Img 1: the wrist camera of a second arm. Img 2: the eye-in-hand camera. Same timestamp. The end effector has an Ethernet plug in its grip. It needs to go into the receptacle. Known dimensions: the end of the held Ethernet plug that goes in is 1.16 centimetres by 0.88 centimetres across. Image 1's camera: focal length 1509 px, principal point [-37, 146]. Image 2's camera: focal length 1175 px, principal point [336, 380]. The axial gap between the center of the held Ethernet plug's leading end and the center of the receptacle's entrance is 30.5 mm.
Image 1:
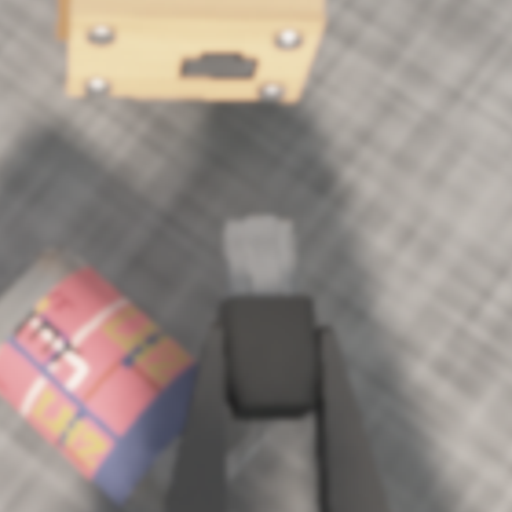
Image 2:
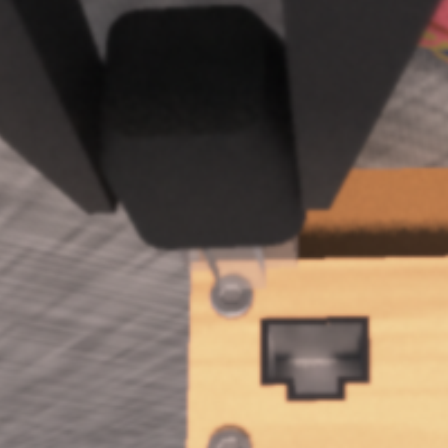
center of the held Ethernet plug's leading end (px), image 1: [256, 226]
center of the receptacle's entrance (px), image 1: [218, 68]
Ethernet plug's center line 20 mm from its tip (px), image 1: [265, 333]
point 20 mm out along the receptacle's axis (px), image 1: [220, 166]
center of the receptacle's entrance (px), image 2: [315, 350]
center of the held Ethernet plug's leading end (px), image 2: [243, 241]
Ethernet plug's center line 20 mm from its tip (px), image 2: [213, 153]
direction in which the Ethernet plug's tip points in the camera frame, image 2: [0.06, 0.28, 0.96]
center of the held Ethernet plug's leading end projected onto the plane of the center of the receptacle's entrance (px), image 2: [264, 335]
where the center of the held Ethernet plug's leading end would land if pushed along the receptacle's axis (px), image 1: [252, 74]
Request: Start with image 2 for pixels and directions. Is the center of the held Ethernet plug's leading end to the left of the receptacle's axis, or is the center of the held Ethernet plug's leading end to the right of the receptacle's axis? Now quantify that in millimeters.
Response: 6 mm left
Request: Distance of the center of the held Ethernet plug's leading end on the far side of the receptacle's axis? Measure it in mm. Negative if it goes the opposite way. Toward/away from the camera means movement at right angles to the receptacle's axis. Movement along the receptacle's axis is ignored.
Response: 3
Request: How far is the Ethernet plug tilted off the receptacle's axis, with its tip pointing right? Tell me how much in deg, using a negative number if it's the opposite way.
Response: 3
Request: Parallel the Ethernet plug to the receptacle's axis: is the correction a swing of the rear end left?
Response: no
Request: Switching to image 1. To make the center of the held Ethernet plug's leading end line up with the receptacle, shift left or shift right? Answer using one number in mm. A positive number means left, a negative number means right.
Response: 6
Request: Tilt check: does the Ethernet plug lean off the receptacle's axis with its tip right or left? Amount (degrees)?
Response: 3° left
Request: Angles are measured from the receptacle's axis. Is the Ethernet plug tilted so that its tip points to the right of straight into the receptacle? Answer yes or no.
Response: no
